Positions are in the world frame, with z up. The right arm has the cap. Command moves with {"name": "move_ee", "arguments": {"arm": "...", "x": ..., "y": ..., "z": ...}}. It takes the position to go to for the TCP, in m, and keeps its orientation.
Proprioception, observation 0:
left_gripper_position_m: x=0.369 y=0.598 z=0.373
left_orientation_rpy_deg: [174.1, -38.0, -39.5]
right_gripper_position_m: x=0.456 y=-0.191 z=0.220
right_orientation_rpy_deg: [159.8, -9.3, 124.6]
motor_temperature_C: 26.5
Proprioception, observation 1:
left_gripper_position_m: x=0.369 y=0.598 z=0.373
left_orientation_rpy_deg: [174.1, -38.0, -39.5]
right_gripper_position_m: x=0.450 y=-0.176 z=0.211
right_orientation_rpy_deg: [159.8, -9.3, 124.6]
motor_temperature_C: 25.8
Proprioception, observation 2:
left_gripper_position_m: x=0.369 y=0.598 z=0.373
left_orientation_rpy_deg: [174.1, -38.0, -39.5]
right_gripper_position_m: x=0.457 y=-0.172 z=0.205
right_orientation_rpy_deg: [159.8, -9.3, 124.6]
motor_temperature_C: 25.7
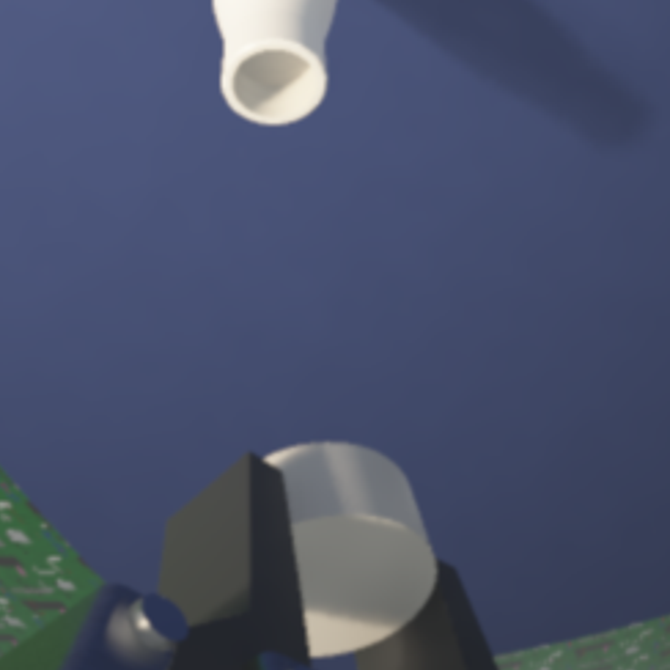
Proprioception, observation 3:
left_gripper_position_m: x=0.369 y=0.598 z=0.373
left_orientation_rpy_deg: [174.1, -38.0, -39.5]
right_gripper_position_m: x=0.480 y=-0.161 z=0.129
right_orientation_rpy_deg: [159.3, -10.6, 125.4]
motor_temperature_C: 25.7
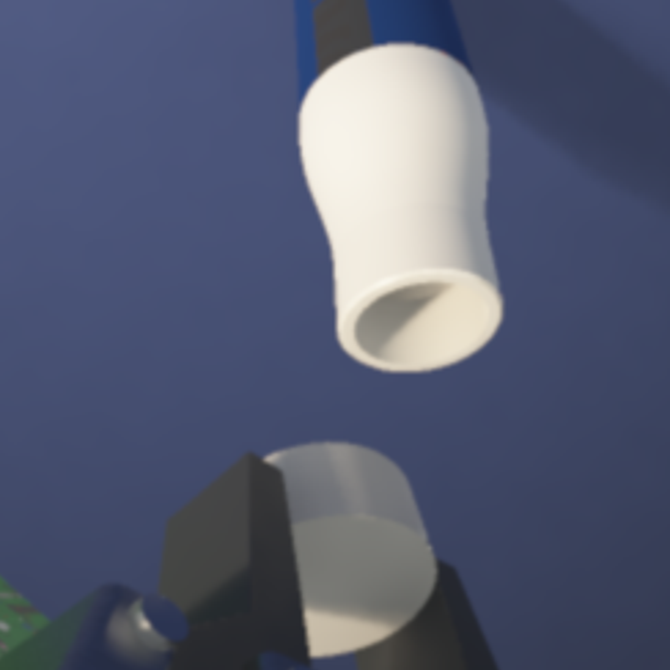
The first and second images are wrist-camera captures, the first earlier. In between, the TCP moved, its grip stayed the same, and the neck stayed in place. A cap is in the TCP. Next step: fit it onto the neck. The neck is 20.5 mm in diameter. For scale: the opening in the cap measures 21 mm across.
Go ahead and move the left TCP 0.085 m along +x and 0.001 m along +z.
{"name": "move_ee", "arguments": {"arm": "left", "x": 0.454, "y": 0.598, "z": 0.374}}
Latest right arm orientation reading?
[159.3, -10.6, 125.4]
